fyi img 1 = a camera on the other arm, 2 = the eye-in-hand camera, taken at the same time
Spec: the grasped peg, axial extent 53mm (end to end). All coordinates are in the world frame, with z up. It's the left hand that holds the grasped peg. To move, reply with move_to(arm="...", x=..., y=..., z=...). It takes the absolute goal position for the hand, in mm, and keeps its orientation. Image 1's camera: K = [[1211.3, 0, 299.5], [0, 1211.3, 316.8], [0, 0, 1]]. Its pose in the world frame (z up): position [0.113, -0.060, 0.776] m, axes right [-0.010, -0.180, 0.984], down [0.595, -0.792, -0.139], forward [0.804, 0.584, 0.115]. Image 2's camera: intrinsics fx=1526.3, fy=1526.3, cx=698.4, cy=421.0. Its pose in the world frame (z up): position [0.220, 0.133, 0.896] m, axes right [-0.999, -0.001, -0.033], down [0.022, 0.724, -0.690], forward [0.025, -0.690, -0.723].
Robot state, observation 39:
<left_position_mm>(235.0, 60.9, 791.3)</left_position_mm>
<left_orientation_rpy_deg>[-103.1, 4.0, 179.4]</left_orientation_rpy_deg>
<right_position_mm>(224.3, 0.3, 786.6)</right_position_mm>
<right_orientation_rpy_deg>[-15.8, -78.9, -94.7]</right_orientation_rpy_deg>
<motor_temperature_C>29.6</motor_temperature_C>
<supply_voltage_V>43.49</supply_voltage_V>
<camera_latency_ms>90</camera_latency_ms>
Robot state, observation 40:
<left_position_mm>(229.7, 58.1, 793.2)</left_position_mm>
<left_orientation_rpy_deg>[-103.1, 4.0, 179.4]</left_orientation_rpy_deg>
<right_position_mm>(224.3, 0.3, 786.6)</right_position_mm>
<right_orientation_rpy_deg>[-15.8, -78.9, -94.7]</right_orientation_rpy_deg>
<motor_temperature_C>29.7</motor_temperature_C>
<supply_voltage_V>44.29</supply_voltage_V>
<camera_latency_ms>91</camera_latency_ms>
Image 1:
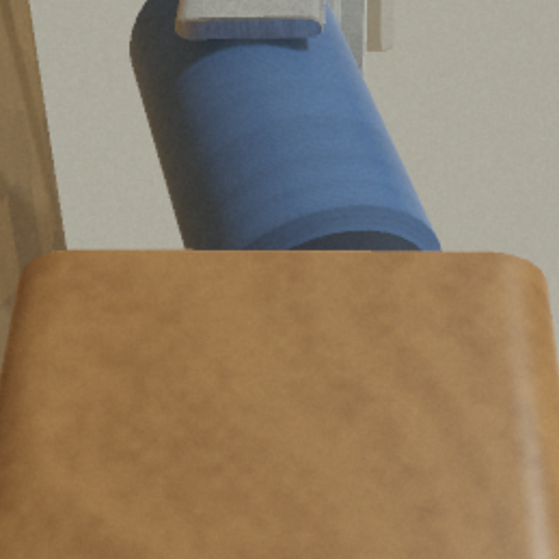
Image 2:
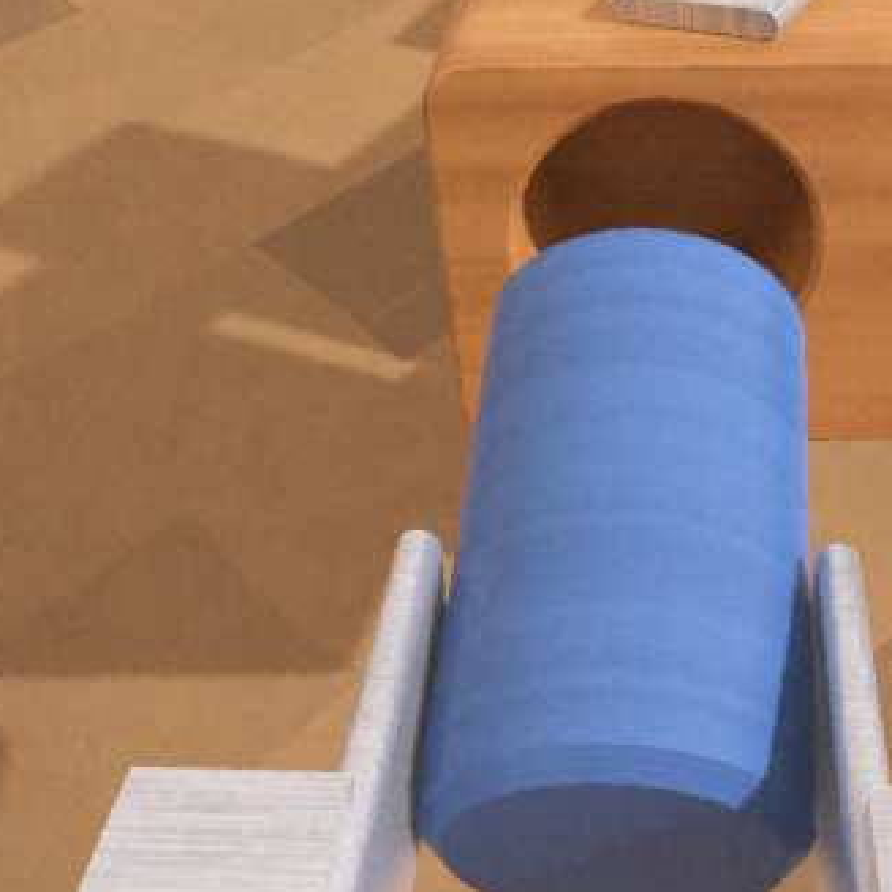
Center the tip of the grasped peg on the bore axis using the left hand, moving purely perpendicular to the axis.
move_to(arm="left", x=228.7, y=58.5, z=791.1)
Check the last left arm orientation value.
[-103.1, 4.0, 179.4]
